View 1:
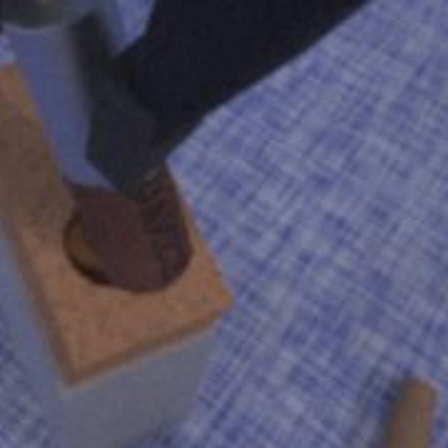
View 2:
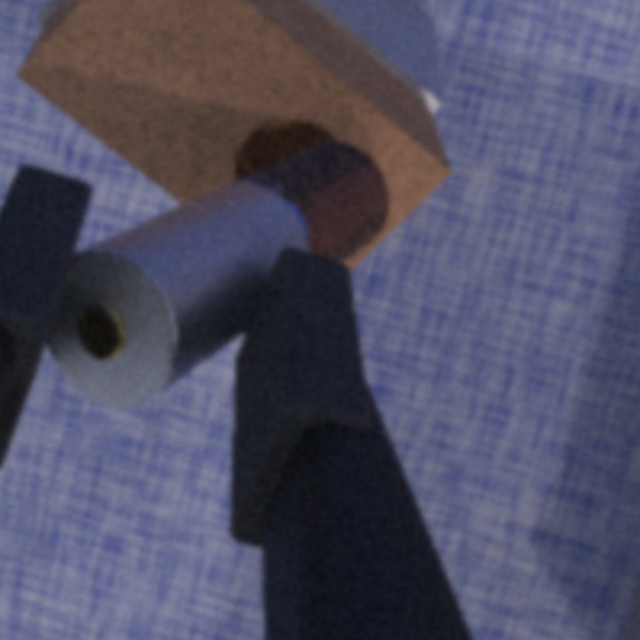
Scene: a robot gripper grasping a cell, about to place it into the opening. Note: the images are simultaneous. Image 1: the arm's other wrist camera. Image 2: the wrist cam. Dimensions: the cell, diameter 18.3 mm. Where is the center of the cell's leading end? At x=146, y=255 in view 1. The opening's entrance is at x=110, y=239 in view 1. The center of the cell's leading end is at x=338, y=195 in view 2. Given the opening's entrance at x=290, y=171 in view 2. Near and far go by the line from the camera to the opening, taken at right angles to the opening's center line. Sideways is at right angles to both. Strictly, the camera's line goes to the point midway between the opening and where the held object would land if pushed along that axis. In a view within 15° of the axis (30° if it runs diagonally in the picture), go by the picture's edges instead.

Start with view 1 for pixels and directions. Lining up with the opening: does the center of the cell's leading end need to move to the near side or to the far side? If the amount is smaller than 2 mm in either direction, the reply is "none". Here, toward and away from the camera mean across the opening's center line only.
none
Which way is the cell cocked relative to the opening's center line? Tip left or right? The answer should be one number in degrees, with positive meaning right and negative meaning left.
27.7
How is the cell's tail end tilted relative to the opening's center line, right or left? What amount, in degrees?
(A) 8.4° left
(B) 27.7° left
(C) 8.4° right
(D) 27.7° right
B
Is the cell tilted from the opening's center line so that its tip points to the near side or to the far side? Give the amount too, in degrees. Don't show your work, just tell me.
13.6° to the near side
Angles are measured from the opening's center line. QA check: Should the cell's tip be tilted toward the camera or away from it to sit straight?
The tip should be tilted 13.6° away from the camera.
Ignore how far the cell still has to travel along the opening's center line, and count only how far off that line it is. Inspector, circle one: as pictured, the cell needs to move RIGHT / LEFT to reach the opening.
Left
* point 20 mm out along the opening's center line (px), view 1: x=122, y=209
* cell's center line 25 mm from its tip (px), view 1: x=115, y=169
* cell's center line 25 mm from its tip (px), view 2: x=268, y=235
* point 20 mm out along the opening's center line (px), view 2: x=293, y=233
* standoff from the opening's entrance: 5.6 mm
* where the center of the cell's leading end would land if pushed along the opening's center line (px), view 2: x=336, y=179
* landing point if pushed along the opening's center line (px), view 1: x=142, y=262
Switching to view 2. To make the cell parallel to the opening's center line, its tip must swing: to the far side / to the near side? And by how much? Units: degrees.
16.5° to the near side
